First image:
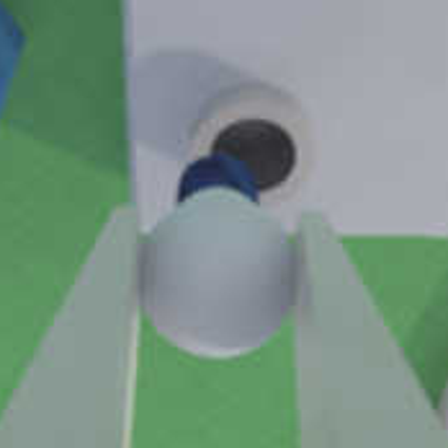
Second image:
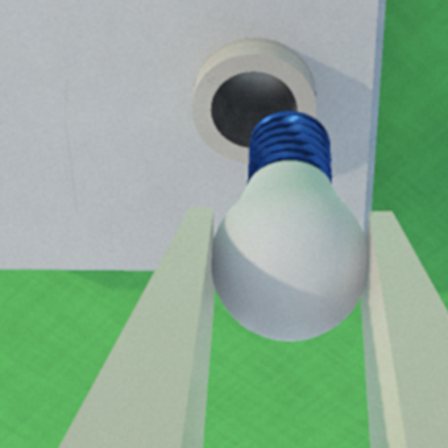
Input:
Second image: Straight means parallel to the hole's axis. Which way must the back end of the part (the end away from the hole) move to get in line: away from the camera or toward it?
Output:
Toward it

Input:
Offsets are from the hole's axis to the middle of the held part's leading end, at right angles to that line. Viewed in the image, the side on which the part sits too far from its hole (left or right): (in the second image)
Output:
Right

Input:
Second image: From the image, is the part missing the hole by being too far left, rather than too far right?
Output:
No
